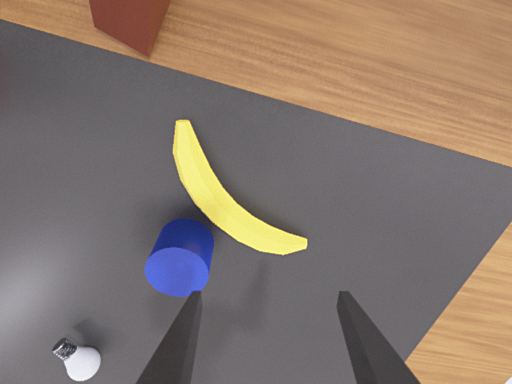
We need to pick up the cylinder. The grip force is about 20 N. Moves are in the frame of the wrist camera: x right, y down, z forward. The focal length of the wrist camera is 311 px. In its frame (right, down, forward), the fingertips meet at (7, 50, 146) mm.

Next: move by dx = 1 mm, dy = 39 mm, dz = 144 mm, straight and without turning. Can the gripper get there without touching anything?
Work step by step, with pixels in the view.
Path of the gripper's tip: (270, 298) to (263, 287)
Height above the table: 133 mm to 22 mm
Nothing is in the way.
Answer: Yes

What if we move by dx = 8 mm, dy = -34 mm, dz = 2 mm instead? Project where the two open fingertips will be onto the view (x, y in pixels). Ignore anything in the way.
(220, 224) and (353, 225)

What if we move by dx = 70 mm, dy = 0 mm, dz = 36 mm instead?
(332, 277) and (441, 277)
